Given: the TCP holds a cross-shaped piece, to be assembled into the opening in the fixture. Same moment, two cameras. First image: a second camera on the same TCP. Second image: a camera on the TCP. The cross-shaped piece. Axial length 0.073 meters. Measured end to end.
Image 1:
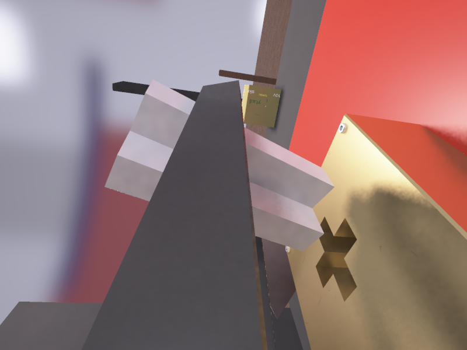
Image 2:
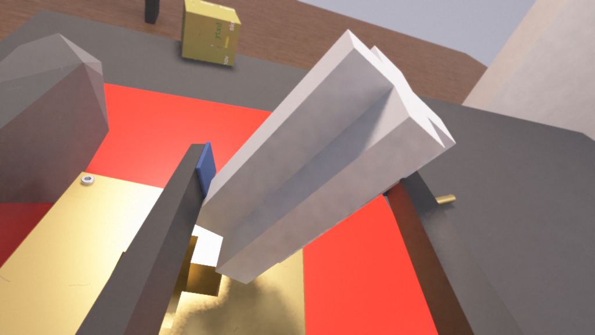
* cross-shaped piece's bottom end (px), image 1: [298, 207]
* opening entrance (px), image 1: [333, 254]
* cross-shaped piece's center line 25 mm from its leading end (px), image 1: [251, 187]
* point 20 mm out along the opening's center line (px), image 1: [293, 252]
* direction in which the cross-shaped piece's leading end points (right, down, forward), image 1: [0.84, 0.37, 0.39]
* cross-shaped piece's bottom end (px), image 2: [240, 230]
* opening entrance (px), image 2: [169, 273]
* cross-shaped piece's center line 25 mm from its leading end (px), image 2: [282, 193]
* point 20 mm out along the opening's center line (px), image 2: [173, 241]
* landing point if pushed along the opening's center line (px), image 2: [229, 264]
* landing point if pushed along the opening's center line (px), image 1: [345, 211]
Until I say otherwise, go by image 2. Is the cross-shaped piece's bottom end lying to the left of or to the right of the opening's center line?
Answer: right
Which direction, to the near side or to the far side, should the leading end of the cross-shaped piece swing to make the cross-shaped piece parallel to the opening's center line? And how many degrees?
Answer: 3.8° to the near side
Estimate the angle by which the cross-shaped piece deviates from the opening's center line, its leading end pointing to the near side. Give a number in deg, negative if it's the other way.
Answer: -3.8
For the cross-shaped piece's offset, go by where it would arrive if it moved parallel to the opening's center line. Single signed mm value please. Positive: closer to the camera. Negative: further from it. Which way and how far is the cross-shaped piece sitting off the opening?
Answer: -7
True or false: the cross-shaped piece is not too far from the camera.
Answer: False
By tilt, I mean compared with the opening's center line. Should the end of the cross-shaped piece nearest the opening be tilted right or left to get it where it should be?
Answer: right
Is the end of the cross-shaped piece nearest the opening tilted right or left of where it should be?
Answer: left
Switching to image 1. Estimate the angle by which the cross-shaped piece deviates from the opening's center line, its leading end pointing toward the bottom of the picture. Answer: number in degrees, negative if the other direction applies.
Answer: 12.5
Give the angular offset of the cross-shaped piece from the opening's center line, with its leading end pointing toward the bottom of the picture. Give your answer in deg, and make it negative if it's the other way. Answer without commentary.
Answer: 12.5
